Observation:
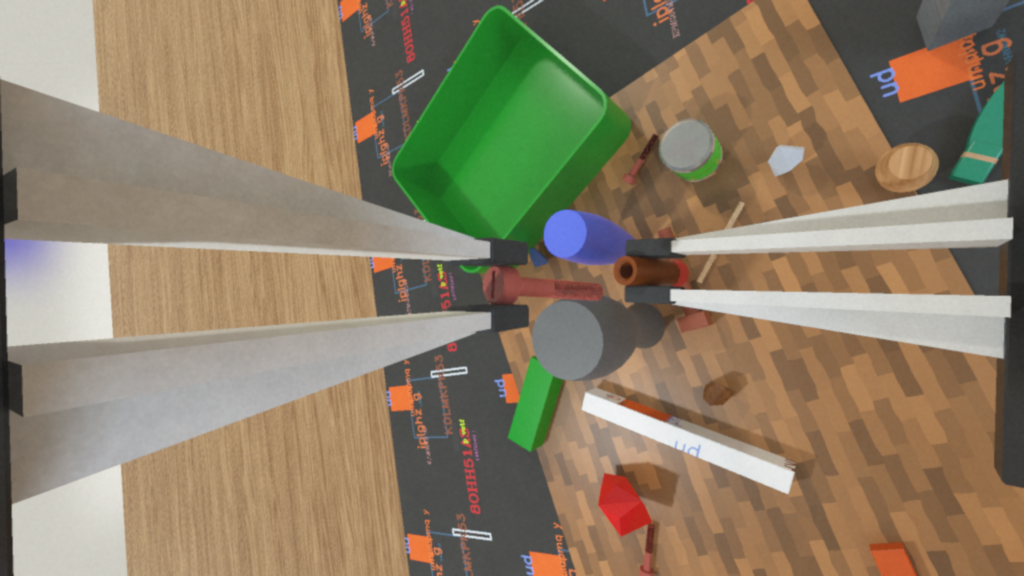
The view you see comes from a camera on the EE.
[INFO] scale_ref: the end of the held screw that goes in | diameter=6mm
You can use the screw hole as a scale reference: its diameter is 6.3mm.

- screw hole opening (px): (624, 270)
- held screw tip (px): (597, 292)
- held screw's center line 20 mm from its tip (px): (554, 288)
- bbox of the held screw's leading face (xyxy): [590, 283, 603, 300]
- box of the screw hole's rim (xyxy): [618, 262, 631, 278]
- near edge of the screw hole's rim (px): (631, 270)
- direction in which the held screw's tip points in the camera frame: [0.79, 0.05, 0.61]
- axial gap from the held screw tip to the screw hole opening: 21.8 mm
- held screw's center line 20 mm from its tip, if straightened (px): (553, 291)
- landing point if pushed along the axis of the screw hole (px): (637, 292)
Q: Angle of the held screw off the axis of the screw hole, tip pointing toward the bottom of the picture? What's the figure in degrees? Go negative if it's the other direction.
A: 2.2
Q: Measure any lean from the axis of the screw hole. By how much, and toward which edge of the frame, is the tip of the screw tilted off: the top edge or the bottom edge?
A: 2.2° toward the bottom edge
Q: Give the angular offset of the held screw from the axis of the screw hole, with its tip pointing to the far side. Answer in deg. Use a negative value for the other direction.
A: 0.0
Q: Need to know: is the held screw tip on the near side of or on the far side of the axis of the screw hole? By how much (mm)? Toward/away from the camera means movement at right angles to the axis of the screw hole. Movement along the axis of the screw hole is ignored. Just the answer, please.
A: near side, 6.3 mm
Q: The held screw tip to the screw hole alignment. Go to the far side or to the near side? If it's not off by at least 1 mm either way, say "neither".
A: far side
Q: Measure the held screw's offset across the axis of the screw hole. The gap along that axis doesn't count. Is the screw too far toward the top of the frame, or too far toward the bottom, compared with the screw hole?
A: Too far toward the bottom
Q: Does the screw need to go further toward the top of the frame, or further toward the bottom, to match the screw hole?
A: Further toward the top
